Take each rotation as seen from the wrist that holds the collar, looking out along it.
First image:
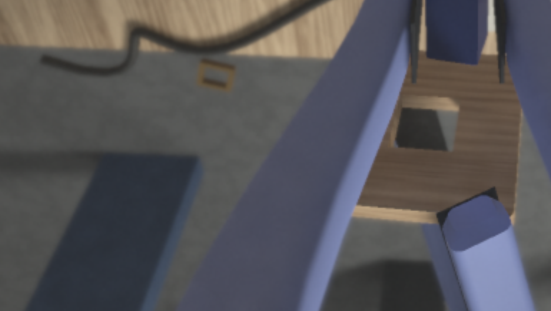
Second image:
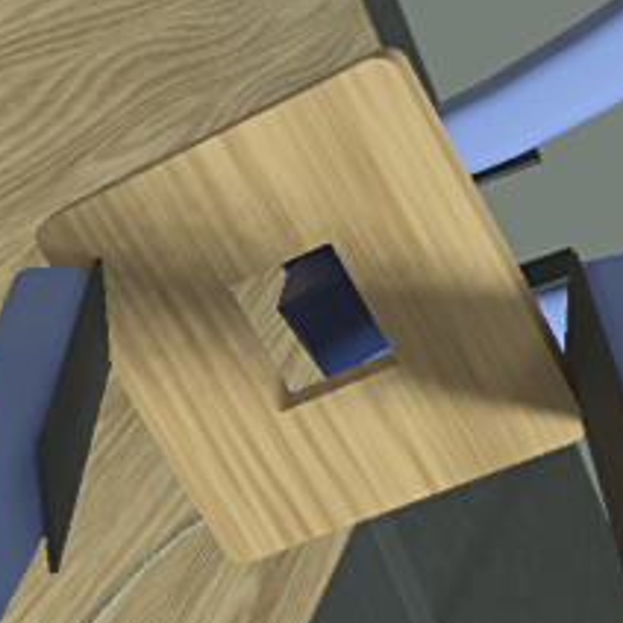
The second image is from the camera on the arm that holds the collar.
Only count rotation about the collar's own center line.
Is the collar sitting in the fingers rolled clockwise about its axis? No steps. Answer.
No
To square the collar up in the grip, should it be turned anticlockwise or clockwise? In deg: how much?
Clockwise, 29°
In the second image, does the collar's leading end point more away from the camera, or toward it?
Away
